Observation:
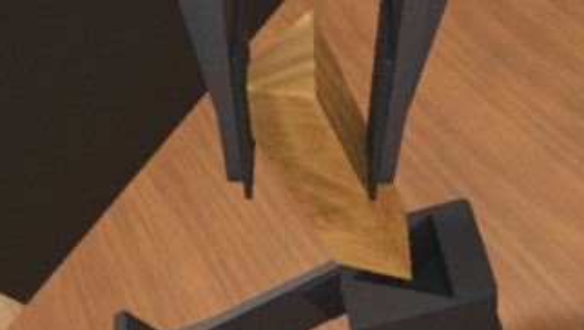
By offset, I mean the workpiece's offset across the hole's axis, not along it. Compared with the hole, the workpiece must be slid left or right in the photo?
Right
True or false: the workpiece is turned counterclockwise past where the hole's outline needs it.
False
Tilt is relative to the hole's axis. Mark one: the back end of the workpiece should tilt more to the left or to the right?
right
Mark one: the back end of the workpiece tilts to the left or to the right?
left
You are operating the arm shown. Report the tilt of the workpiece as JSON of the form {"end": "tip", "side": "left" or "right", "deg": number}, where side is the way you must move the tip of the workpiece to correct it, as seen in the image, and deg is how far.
{"end": "tip", "side": "left", "deg": 11}
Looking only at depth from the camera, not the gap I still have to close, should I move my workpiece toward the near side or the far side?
Toward the near side.
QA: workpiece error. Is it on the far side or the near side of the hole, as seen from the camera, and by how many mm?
Far side, 3.0 mm
